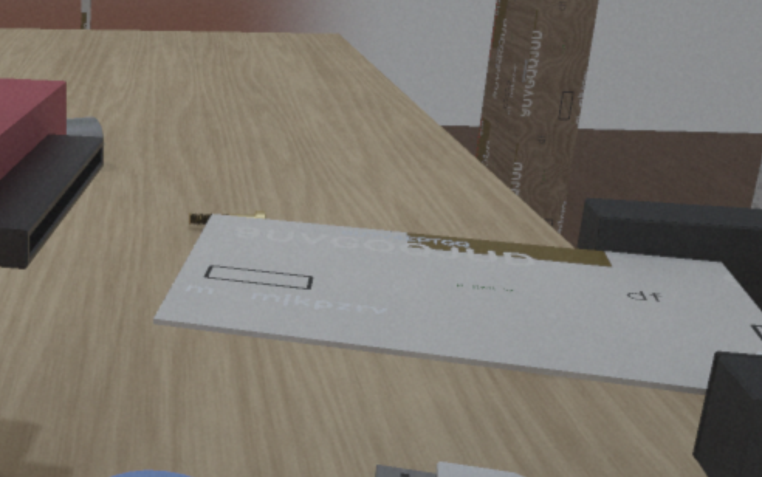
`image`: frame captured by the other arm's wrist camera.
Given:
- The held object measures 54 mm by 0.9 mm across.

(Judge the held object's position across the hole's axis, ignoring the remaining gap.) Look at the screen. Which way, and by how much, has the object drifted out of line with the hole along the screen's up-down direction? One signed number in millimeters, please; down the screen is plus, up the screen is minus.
+9.9 mm
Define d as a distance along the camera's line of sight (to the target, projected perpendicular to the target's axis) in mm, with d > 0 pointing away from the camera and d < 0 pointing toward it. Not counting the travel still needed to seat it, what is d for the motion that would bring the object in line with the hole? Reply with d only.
-4.9
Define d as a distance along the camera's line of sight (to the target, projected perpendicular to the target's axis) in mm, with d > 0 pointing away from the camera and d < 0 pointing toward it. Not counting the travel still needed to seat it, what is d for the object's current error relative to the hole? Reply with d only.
4.9
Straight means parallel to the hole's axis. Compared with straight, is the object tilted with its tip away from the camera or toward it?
It's tilted with its tip away from the camera.
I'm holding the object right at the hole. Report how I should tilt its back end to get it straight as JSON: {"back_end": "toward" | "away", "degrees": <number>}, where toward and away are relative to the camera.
{"back_end": "away", "degrees": 3}
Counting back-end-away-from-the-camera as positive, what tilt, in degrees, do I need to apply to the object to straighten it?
3 degrees
